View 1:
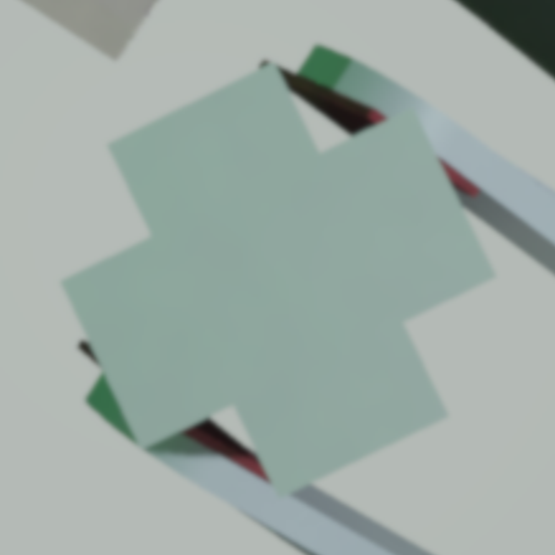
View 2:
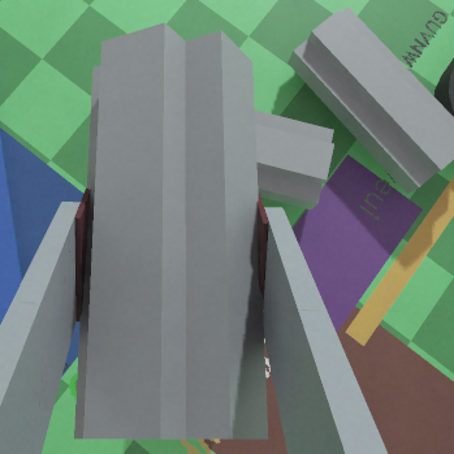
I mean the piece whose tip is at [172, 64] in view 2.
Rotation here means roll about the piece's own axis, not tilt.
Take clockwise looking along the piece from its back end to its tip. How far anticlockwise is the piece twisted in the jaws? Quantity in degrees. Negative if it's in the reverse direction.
31
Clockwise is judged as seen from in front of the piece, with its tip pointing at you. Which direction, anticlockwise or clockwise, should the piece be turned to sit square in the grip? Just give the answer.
anticlockwise
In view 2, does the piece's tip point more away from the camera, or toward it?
away
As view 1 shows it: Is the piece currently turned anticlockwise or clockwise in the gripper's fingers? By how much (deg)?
31° clockwise
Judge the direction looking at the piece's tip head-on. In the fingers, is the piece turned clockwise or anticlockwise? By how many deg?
31° clockwise
